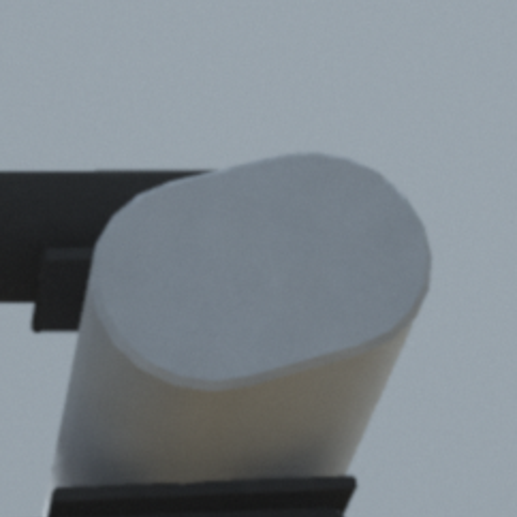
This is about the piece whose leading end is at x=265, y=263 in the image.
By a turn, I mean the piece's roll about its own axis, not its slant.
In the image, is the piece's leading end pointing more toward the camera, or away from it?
toward
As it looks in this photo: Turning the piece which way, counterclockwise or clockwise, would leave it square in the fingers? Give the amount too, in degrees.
15° clockwise
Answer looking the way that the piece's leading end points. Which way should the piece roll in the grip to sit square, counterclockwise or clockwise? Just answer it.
counterclockwise
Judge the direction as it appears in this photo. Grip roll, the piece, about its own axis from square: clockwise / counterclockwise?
counterclockwise
